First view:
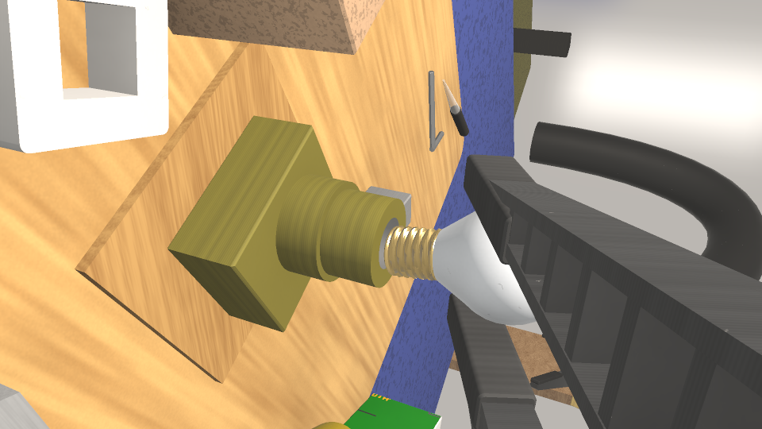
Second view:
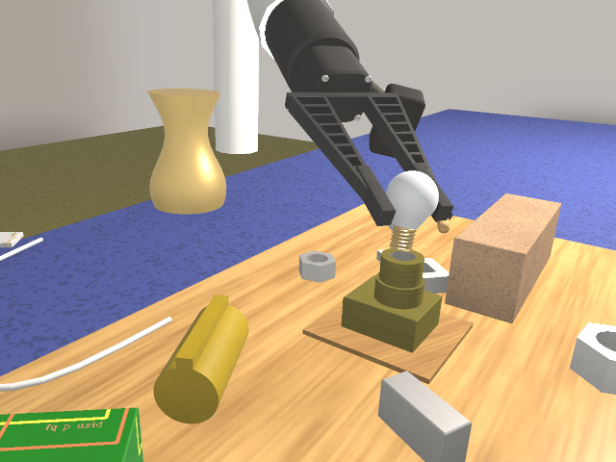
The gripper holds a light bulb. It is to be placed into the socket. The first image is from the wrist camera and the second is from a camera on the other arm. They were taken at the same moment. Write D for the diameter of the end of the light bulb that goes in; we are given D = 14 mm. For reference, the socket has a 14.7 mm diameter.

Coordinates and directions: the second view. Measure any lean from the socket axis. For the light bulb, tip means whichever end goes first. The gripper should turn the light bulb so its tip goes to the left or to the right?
So the tip goes to the right.

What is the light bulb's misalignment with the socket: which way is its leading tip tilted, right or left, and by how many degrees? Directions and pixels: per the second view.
Left, 6 degrees

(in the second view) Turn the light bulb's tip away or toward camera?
away

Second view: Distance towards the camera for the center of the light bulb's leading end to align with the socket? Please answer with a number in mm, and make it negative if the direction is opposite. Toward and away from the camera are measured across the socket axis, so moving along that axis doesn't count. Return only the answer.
3

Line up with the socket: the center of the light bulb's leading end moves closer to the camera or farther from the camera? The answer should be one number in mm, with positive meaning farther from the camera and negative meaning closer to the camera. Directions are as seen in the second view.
-3
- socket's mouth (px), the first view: (389, 243)
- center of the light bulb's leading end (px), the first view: (394, 250)
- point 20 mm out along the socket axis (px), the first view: (458, 259)
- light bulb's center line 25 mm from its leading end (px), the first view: (484, 259)
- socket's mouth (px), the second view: (402, 255)
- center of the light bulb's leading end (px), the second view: (400, 248)
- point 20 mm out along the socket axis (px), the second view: (406, 224)
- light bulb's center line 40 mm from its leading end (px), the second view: (414, 183)
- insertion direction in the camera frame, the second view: [-0.04, 0.94, 0.34]
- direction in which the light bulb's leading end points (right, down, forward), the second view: [-0.18, 0.96, 0.20]
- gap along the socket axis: 3 mm
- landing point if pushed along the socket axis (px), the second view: (399, 253)
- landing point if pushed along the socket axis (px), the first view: (384, 248)
